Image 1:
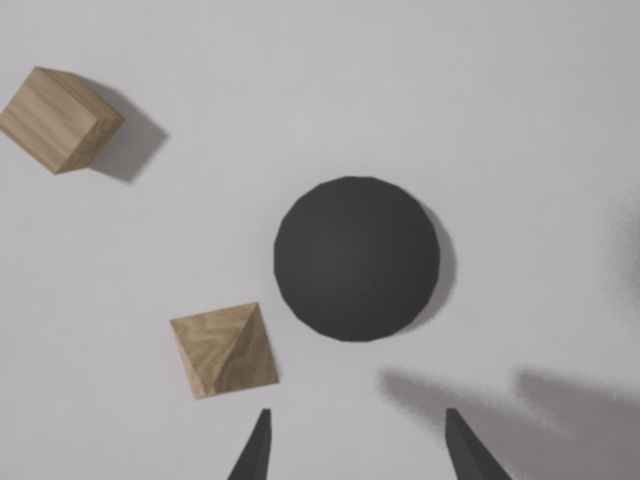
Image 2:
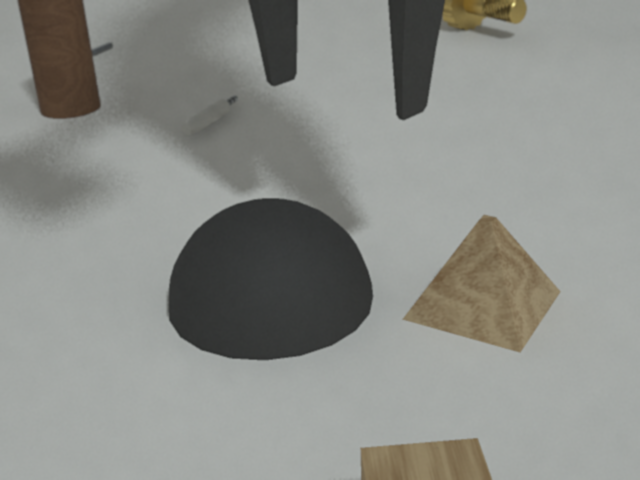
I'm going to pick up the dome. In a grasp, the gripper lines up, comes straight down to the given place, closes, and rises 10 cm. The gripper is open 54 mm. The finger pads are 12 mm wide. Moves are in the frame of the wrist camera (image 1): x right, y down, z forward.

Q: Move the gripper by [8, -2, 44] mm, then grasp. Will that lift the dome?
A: No

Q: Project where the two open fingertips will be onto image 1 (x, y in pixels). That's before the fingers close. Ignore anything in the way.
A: [302, 377] and [438, 376]

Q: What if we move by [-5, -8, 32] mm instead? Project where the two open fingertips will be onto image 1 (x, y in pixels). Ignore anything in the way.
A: [265, 369] and [410, 369]

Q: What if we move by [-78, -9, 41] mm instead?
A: [82, 363] and [220, 363]
